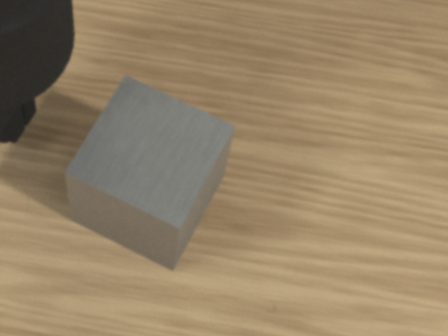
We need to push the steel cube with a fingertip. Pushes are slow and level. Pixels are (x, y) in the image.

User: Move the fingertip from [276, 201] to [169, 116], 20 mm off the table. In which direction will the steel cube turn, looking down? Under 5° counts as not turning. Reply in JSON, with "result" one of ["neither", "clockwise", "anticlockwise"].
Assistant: {"result": "anticlockwise"}
